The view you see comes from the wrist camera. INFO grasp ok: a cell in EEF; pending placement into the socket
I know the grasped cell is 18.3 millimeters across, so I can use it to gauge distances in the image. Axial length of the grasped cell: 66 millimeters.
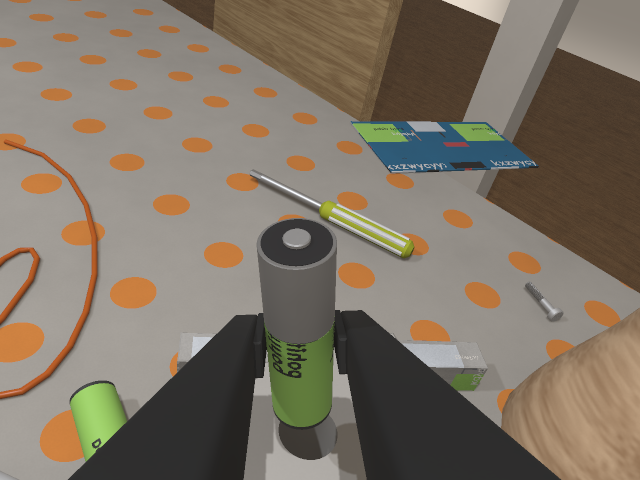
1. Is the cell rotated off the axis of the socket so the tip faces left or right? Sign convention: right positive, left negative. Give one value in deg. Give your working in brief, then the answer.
Tip at (302, 403)
50 mm back along its center line: (298, 287)
If it were straight, that would be at (336, 287)
The difference has a component of 35.5 px left
At about 4.04 px/mm, that's 35.5 / 4.04 = 8.8 mm
Its tail end leans asin(8.8 / 50) = 10° that way, so its tip points right
So: 10
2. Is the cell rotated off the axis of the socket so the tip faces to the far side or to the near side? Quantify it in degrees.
Far side, 4°
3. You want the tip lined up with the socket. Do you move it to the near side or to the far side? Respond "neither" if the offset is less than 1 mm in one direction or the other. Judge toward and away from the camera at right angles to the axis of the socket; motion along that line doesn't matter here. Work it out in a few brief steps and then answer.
Tip at (302, 403), socket at (308, 431)
Gap along the axis ≈ 25.9 mm
Pushed straight in, it lands at (289, 446)
Its miss has a component of 20.6 px to the near side
Scale that way ≈ 2.66 px/mm
Offset = 20.6 / 2.66 = 7.7 mm
So: Far side
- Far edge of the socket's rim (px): (315, 406)
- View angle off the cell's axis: 33°
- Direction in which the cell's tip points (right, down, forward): [0.00, 0.77, 0.64]
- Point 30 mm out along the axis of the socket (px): (324, 379)
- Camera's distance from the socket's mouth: 19.2 cm
